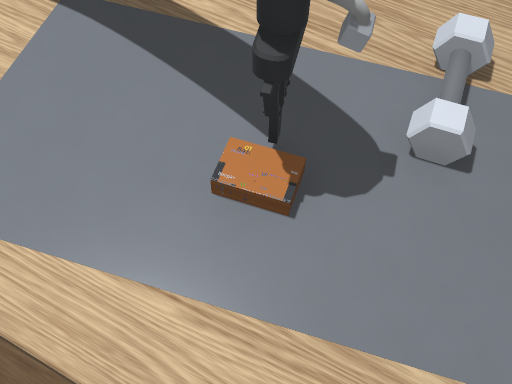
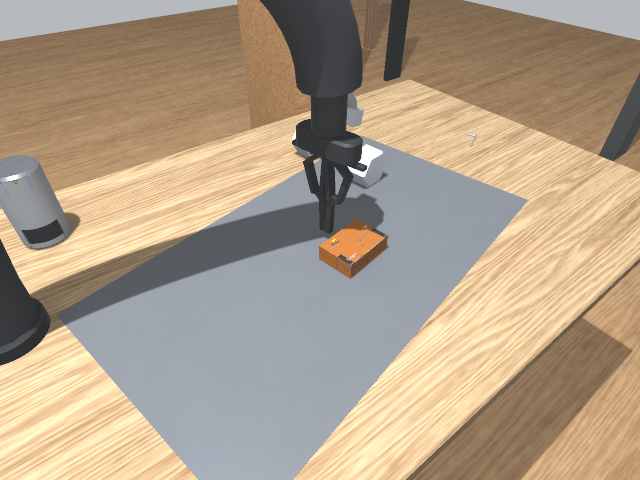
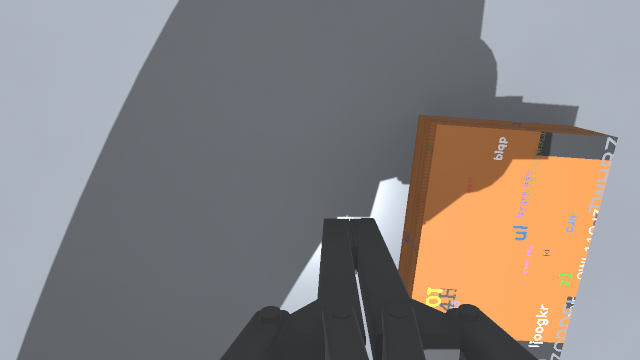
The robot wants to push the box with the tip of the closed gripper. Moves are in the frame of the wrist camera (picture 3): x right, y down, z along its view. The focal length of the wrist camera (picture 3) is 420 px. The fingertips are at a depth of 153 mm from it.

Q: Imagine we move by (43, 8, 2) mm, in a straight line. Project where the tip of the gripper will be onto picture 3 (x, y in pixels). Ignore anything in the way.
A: (465, 251)

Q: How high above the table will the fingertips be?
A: 16 mm

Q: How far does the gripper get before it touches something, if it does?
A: About 15 mm
